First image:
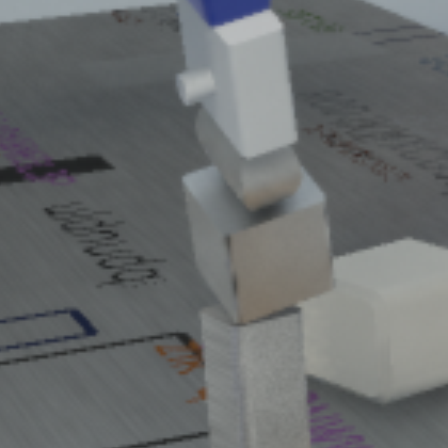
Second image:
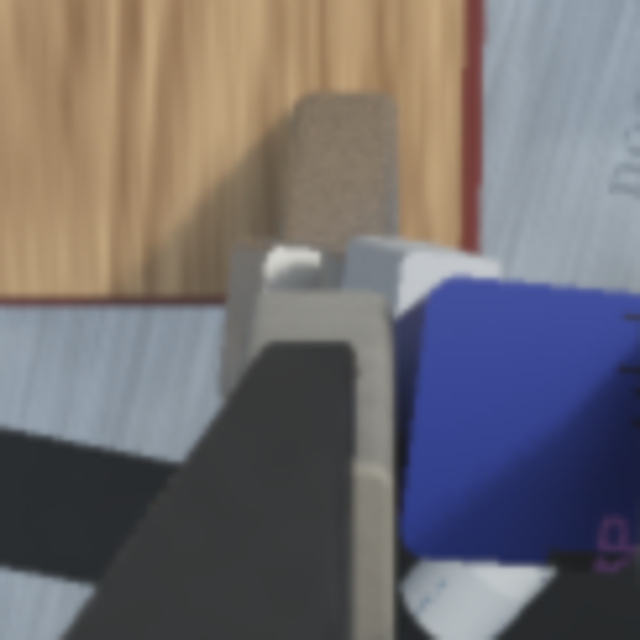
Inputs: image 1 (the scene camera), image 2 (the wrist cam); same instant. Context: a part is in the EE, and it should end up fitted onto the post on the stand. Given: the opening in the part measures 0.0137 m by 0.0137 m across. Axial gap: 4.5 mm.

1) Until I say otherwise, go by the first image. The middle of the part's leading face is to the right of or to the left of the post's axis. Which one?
Right
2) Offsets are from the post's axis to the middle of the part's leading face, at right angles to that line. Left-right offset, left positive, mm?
-3 mm
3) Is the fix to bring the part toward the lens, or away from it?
Toward the lens, 2 mm.
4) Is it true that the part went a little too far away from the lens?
Yes
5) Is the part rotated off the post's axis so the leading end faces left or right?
Right
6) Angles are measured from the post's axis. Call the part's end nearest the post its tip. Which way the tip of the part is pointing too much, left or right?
It points too much to the right.
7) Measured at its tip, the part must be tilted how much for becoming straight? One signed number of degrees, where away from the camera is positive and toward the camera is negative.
-24°
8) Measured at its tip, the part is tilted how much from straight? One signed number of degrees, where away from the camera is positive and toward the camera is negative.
+24°
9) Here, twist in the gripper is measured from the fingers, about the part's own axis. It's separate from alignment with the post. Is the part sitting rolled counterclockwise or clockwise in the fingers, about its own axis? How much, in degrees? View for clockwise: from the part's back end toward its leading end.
Clockwise, 6 deg
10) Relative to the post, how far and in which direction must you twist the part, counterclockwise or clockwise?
Twist it 9° counterclockwise.
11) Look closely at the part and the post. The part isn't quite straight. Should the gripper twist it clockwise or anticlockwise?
anticlockwise
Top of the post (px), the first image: (250, 310)
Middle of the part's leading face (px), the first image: (266, 277)
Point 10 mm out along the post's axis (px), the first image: (246, 248)
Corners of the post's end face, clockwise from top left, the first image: (194, 309), (265, 292), (307, 310), (235, 328)
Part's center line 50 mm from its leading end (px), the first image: (228, 10)
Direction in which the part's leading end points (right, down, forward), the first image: [0.05, 0.80, 0.60]
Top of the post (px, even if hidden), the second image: (338, 303)
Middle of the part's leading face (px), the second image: (305, 325)
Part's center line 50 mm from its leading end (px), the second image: (434, 382)
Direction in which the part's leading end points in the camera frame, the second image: [-0.26, -0.05, 0.96]
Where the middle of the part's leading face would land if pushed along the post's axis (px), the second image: (306, 307)
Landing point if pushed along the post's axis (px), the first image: (268, 305)
